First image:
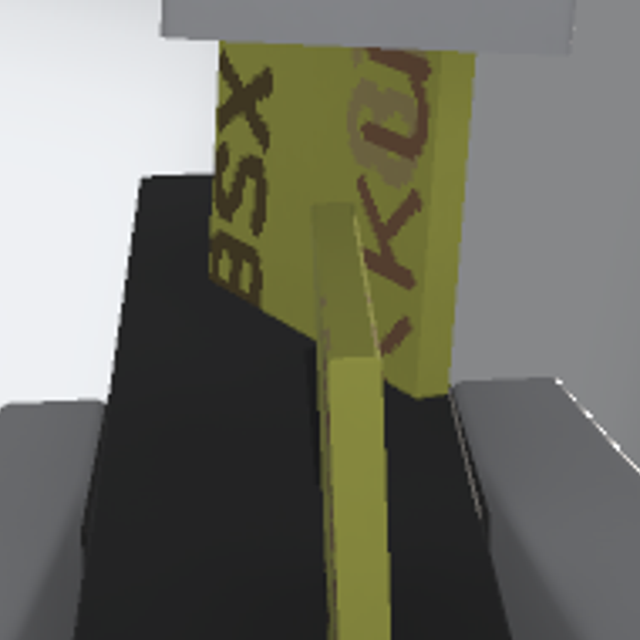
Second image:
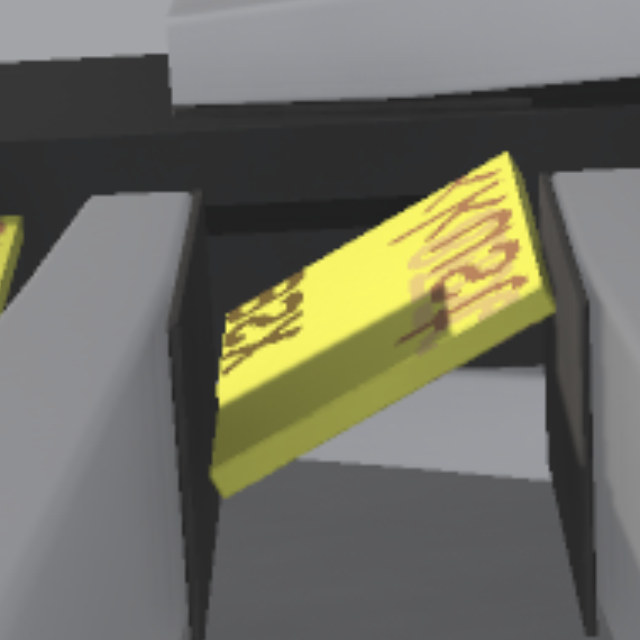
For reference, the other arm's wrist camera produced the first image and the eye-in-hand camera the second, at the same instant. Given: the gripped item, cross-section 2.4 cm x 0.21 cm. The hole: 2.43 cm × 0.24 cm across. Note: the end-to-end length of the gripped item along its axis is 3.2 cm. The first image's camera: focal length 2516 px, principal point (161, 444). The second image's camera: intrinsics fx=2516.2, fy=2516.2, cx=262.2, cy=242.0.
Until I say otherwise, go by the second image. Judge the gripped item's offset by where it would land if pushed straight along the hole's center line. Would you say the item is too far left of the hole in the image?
No
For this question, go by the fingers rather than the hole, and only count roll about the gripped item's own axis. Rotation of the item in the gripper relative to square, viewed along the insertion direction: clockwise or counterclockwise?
Counterclockwise
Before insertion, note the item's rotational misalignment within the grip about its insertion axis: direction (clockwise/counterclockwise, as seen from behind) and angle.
Counterclockwise, 28°
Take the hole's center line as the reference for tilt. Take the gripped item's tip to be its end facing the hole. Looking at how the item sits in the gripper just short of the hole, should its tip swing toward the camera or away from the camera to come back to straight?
Its tip should swing 6° toward the camera.
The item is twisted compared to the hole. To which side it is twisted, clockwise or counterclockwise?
Counterclockwise
